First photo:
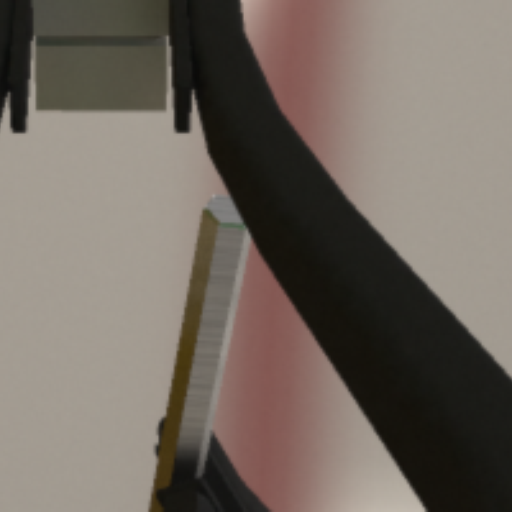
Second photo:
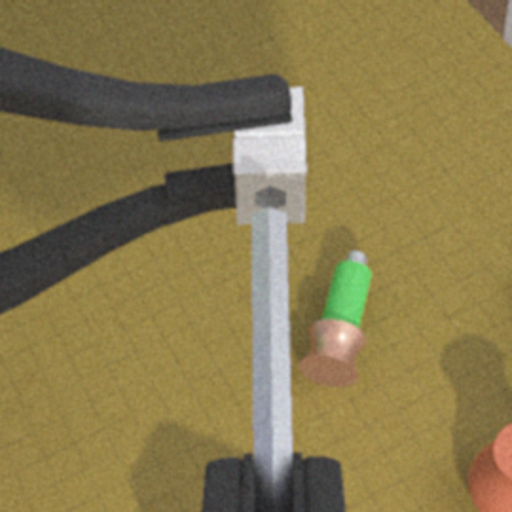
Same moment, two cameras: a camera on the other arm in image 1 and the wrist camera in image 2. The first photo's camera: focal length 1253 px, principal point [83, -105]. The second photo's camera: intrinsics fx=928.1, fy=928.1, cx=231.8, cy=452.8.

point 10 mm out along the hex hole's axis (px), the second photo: [271, 238]
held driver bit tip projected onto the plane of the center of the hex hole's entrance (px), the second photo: [267, 136]
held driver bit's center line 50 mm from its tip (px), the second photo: [273, 492]
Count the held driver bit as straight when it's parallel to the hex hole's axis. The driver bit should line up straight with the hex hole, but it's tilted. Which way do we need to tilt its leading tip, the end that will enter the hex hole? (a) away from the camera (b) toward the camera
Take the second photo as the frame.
a
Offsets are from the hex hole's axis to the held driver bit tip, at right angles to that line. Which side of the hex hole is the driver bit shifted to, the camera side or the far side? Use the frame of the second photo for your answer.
The camera side, 15.6 mm.
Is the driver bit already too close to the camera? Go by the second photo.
Yes
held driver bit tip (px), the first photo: [229, 209]
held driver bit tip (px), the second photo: [268, 217]
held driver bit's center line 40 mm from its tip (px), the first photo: [186, 433]
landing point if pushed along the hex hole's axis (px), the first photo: [237, 79]
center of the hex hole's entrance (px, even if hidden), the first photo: [101, 77]
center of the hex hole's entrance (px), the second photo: [270, 199]
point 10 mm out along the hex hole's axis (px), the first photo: [101, 146]
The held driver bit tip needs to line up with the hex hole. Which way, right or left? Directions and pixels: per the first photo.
left
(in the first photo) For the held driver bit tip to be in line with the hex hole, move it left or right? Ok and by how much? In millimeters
left, 15.6 mm
